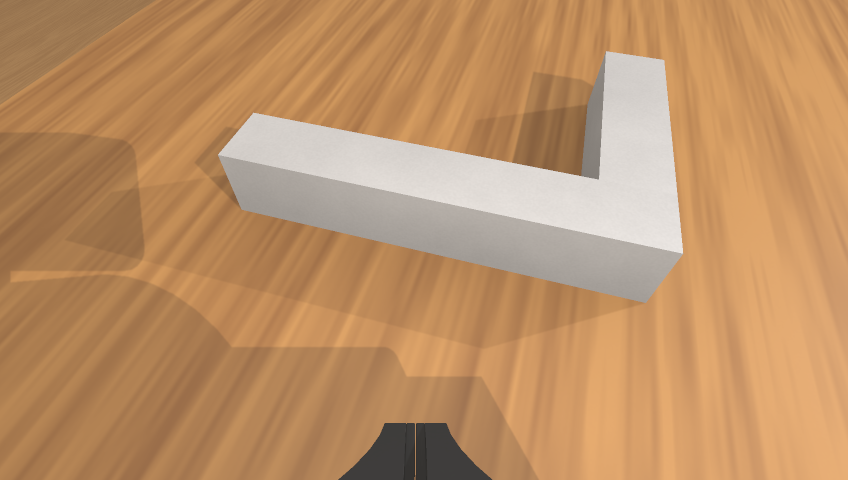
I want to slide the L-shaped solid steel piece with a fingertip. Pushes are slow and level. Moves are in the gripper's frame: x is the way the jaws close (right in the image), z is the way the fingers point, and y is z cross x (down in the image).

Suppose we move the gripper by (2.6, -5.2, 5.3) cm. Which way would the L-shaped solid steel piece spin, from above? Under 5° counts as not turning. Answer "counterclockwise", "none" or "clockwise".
none

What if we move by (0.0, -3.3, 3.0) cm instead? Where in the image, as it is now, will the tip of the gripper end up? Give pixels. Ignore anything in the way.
(416, 265)
